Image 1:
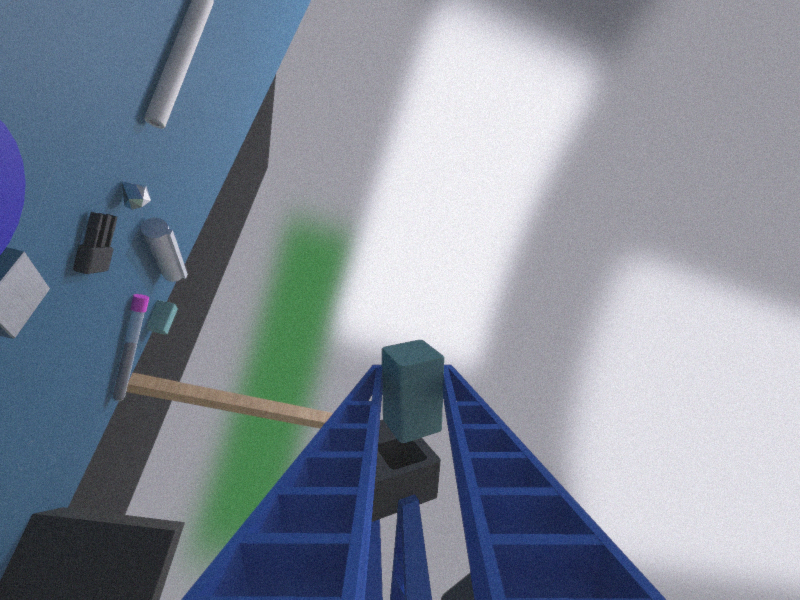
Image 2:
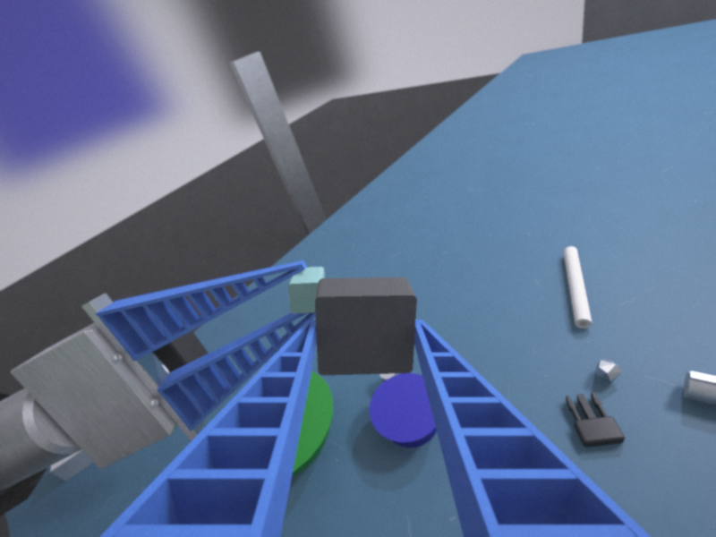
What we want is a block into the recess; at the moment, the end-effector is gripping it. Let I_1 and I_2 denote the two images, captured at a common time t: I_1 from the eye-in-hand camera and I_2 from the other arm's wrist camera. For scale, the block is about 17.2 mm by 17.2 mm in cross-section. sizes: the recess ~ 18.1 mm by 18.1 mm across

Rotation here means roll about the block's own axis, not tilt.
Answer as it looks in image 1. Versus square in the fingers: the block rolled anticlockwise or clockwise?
Anticlockwise
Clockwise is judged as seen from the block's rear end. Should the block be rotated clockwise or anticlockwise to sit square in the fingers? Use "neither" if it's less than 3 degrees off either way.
Clockwise
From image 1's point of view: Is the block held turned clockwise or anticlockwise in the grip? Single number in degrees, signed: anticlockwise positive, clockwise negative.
25.8
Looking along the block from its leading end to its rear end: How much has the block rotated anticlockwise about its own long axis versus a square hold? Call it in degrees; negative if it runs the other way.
-25.8
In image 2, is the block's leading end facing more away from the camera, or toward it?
Toward
